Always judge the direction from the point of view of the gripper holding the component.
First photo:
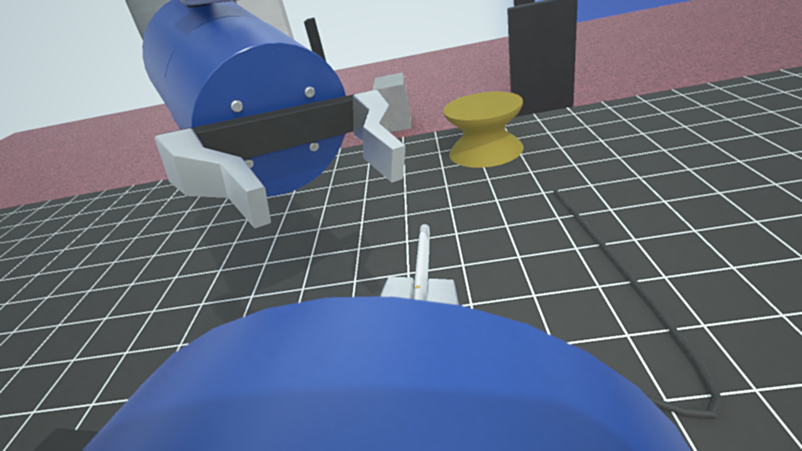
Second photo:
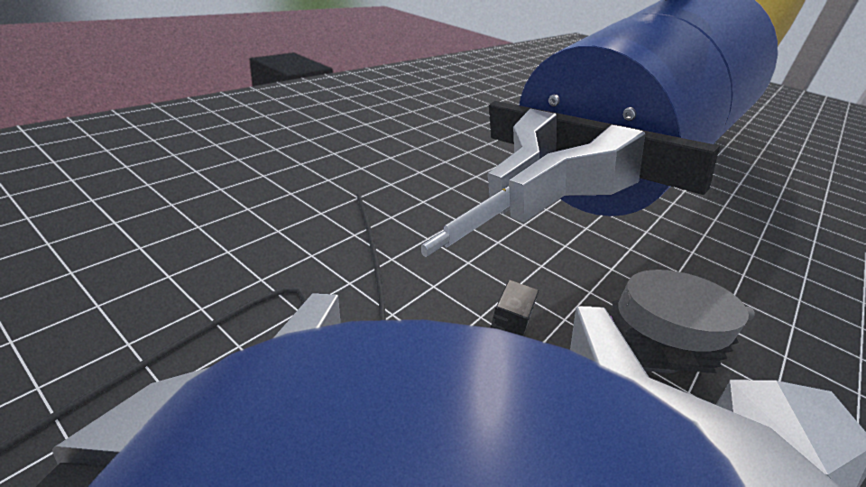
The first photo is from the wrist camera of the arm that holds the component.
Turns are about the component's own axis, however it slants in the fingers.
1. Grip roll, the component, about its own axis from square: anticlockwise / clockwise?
anticlockwise
